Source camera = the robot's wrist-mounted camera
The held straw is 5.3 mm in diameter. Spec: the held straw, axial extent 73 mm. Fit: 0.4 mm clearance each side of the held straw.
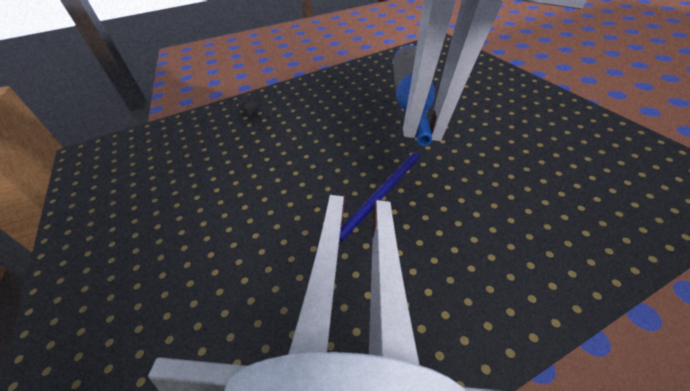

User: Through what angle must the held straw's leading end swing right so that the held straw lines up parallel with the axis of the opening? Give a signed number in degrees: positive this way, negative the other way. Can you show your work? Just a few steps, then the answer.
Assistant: Leading end at [415, 156]
50 mm back along its center line: [366, 208]
If it were straight, that would be at [424, 215]
The difference has a component of 57.0 px left
At about 2.02 px/mm, that's 57.0 / 2.02 = 28.2 mm
Its back end leans asin(28.2 / 50) = 34° that way, so its leading end points right
Answer: -34
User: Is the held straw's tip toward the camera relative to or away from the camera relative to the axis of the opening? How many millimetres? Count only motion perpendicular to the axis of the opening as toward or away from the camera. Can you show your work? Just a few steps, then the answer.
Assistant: Leading end at [415, 156], opening at [424, 140]
Gap along the axis ≈ 19.8 mm
Pushed straight in, it lands at [412, 138]
Its miss has a component of 4.2 px toward the camera
Scale that way ≈ 1.33 px/mm
Offset = 4.2 / 1.33 = 3.2 mm
Answer: 3.2 mm toward
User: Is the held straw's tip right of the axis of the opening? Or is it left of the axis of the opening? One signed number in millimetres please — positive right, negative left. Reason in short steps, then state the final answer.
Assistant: Leading end at [415, 156], opening at [424, 140]
Gap along the axis ≈ 19.8 mm
Pushed straight in, it lands at [412, 138]
Its miss has a component of 11.4 px left
Scale that way ≈ 1.61 px/mm
Offset = 11.4 / 1.61 = 7.1 mm
Answer: -7.1
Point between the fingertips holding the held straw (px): [359, 204]
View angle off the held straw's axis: 46 deg
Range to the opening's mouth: 22.2 cm
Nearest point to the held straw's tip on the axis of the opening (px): [428, 158]
